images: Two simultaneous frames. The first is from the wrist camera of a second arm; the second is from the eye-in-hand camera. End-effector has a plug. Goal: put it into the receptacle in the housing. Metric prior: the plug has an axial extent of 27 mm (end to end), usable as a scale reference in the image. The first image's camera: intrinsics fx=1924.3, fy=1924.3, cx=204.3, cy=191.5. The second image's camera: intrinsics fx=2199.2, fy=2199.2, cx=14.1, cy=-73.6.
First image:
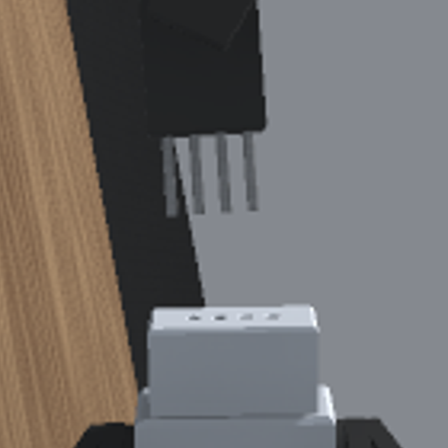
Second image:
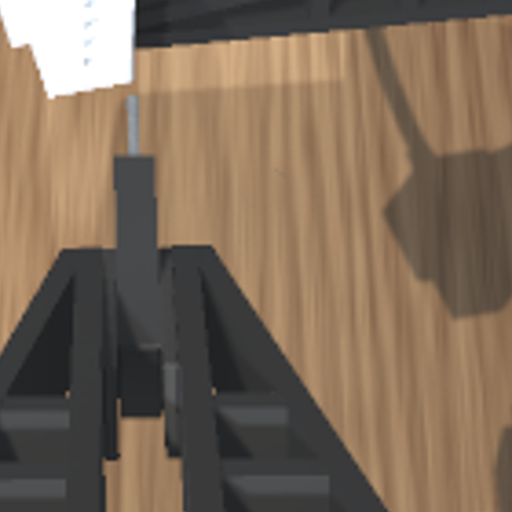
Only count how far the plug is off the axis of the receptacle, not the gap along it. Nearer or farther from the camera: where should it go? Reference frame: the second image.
nearer

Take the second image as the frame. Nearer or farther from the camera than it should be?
farther

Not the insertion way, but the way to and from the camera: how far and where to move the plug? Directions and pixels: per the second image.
1.8 mm closer to the camera

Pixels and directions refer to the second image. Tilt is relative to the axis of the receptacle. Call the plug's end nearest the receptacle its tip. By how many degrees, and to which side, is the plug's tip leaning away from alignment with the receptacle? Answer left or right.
15 degrees, right

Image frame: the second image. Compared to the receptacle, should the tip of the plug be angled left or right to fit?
Left.
